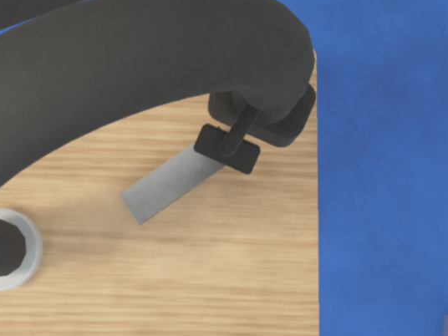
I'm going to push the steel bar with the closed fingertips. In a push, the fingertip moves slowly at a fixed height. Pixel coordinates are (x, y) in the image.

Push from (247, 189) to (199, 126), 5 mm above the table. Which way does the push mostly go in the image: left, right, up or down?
up

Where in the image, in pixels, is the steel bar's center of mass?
(179, 175)

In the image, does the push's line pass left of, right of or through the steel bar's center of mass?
Right of it

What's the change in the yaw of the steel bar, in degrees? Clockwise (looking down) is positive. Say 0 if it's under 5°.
-42
